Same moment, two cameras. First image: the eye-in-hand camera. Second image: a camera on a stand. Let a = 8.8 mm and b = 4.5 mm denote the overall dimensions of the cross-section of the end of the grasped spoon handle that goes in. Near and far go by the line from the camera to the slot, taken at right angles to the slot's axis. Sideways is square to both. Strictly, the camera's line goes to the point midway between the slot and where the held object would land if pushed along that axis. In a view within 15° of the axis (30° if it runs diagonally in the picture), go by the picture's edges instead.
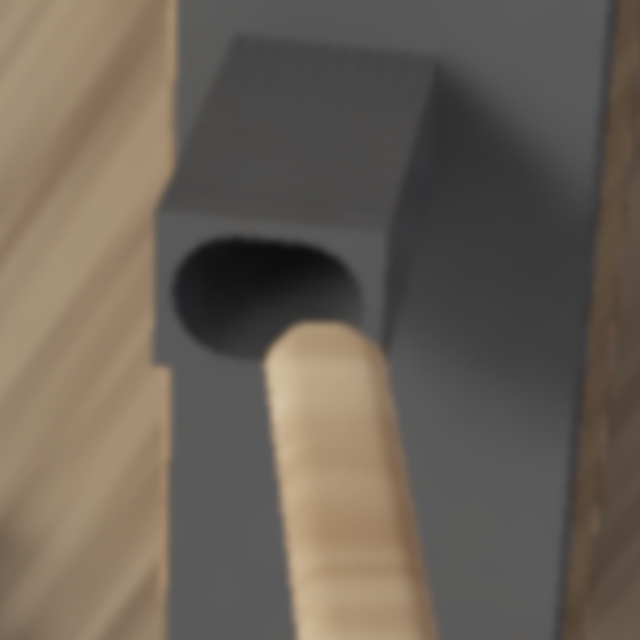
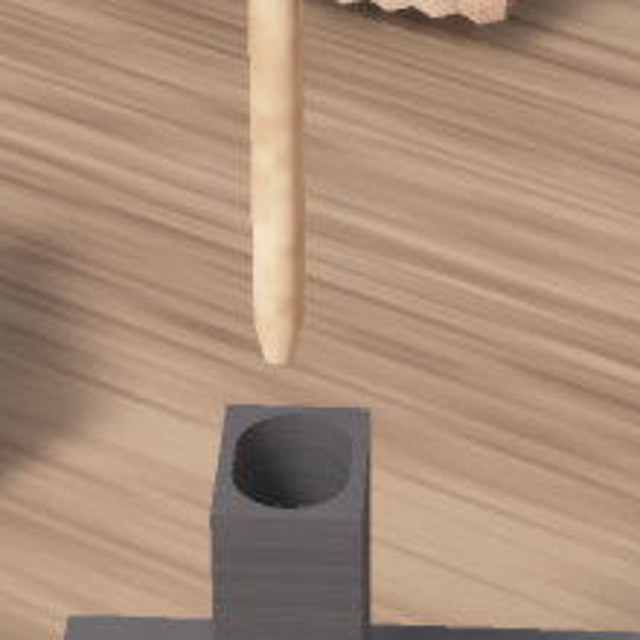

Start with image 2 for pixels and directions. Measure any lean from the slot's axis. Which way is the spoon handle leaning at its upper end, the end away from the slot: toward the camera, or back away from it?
Back away from it
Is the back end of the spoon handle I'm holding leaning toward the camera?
No.
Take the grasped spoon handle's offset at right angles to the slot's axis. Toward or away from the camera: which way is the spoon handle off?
Away from the camera
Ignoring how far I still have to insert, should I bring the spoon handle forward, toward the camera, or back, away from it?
I should bring it forward.
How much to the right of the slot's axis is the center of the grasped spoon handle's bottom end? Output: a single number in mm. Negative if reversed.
-0.9
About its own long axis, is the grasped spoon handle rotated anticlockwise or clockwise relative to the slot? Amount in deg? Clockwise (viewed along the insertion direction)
0°
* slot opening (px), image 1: (268, 301)
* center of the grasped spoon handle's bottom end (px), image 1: (322, 340)
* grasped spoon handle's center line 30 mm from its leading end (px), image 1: (352, 538)
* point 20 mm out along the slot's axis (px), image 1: (225, 421)
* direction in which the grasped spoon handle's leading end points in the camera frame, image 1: [-0.21, -0.46, 0.86]
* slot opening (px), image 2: (292, 460)
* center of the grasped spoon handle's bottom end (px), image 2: (280, 353)
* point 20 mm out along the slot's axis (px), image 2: (290, 280)
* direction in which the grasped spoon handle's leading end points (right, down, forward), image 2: [0.00, 0.92, 0.39]
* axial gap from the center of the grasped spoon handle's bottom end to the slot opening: 8.4 mm
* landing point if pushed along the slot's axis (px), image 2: (281, 427)
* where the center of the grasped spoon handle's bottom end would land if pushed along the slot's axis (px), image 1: (337, 292)
